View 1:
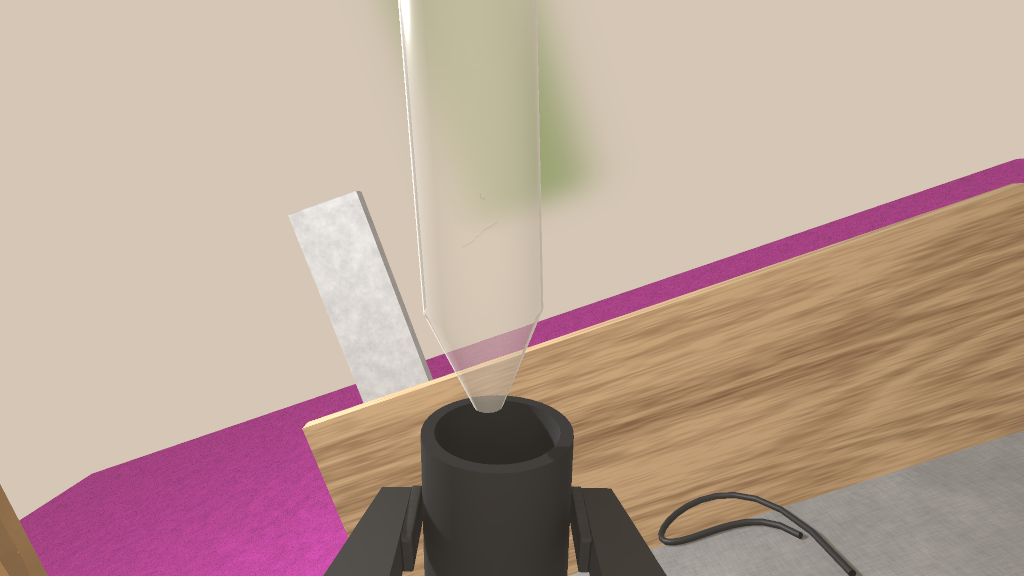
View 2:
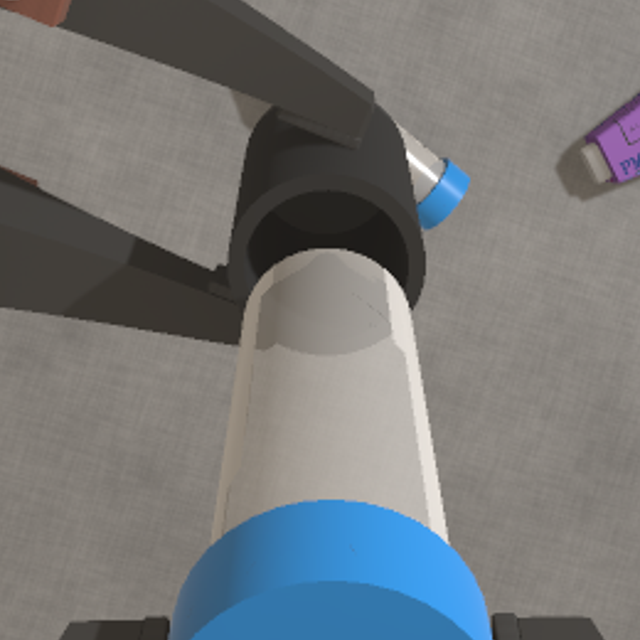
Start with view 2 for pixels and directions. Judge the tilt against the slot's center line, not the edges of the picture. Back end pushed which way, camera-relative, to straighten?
Away from the camera.

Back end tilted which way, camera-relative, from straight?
Toward the camera.

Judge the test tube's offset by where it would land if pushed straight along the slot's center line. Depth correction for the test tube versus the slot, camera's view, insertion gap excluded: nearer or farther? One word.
farther

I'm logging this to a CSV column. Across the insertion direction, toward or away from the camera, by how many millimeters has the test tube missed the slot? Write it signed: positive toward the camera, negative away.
2
